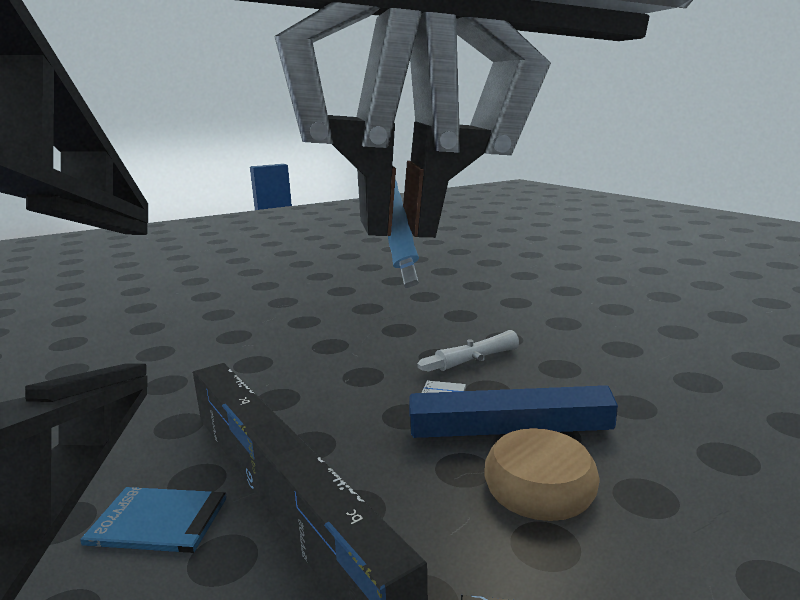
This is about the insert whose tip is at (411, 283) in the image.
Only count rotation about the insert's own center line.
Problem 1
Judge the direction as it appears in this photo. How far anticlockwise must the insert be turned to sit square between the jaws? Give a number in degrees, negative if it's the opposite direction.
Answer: -26
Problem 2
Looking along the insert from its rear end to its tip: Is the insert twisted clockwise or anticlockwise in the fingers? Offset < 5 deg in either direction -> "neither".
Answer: clockwise
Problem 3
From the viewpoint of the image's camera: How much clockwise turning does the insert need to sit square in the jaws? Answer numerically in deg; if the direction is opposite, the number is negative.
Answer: 26
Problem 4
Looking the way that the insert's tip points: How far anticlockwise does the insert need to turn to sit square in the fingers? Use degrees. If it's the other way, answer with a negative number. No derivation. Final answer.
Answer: 26
